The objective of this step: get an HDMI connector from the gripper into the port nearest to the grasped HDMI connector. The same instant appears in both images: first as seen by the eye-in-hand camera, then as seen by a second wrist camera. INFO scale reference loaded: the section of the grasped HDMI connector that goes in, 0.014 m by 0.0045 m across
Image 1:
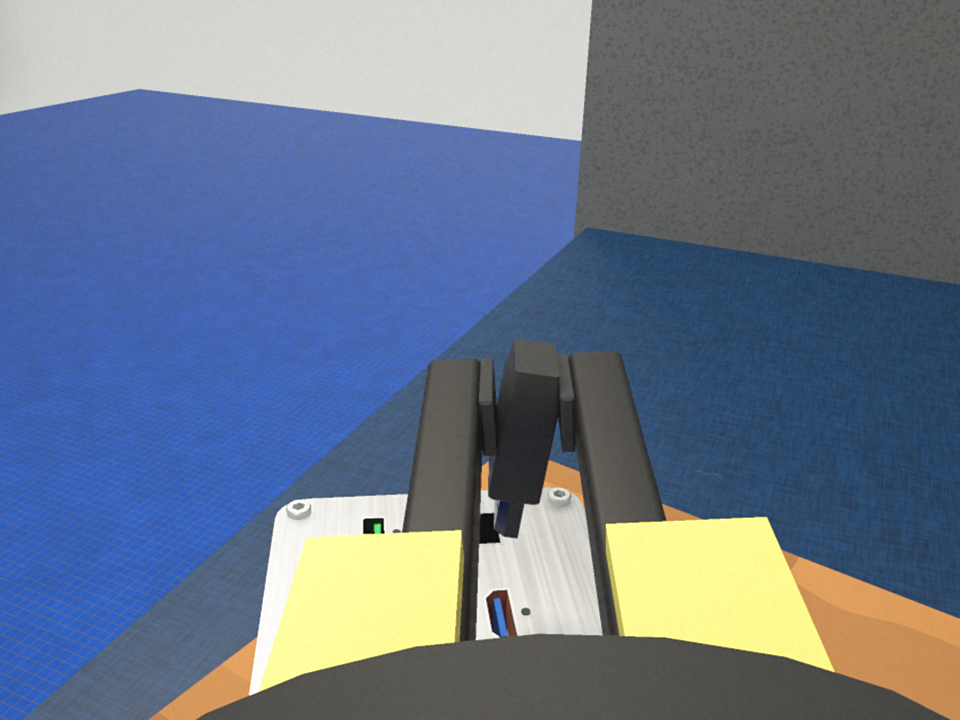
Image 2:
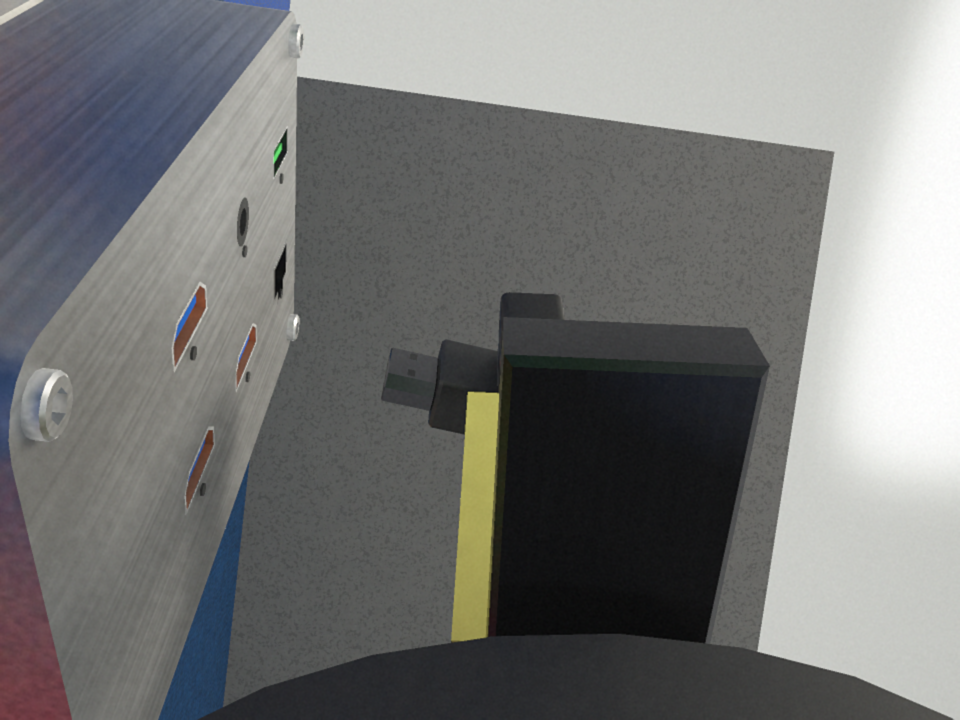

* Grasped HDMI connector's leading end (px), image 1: [505, 516]
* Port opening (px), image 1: [500, 614]
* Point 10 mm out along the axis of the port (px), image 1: [502, 576]
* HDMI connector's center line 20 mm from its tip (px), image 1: [522, 428]
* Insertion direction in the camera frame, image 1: [-0.03, 0.90, 0.44]
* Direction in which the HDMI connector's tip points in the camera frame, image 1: [-0.14, 0.89, 0.43]
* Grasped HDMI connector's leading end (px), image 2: [386, 370]
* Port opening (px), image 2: [246, 352]
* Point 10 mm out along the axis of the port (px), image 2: [302, 359]
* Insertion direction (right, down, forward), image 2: [-0.99, -0.12, -0.06]
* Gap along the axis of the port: 25.1 mm
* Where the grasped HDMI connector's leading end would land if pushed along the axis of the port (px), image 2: [246, 353]
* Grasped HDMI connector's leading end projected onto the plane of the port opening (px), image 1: [500, 614]
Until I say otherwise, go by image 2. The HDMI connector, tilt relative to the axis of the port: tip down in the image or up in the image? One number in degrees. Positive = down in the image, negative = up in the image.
-6
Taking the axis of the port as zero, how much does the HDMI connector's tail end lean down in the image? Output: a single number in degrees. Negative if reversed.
6
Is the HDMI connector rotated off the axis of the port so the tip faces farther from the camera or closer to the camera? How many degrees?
4 degrees closer
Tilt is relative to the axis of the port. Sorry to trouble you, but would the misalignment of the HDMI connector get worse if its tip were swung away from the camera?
No
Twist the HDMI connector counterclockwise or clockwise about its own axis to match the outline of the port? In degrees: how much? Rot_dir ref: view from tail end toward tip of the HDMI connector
8 degrees counterclockwise
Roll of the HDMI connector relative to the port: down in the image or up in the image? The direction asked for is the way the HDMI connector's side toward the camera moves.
Up
